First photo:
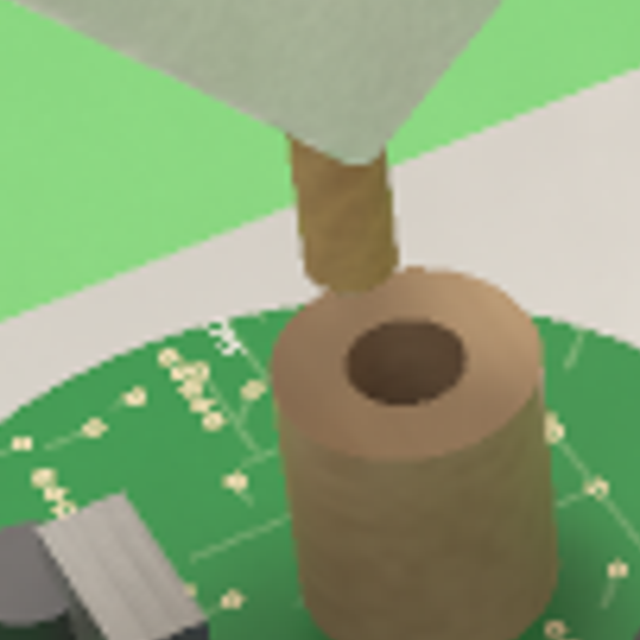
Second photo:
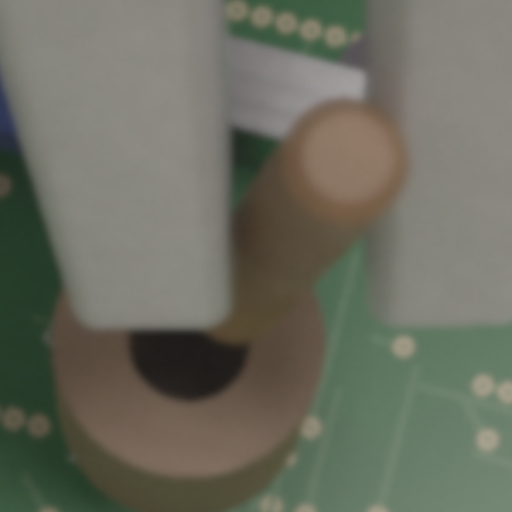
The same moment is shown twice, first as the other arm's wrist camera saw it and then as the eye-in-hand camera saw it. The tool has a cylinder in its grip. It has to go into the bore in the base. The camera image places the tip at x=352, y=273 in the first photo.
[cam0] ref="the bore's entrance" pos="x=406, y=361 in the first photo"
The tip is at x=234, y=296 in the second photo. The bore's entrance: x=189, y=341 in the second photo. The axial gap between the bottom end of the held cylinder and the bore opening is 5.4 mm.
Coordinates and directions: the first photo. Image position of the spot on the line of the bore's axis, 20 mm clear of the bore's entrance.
x=370, y=50
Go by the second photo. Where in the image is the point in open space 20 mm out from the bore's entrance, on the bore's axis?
x=200, y=245
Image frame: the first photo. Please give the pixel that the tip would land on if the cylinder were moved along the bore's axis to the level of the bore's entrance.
x=362, y=353
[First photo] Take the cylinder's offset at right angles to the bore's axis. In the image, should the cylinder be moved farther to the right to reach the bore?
Yes
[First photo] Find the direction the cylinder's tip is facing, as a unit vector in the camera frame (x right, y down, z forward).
[0.03, 0.78, 0.62]
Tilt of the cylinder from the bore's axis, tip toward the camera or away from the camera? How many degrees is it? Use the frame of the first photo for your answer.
6.0° toward
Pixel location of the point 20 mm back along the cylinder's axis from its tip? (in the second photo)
x=296, y=221
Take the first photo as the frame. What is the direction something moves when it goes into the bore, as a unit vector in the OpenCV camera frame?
[0.01, 0.71, 0.70]
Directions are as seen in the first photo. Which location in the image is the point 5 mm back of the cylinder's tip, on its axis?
x=342, y=190
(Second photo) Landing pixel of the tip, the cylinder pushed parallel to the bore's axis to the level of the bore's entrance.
x=230, y=320
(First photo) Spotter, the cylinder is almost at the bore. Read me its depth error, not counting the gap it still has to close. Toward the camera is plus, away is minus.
-1 mm
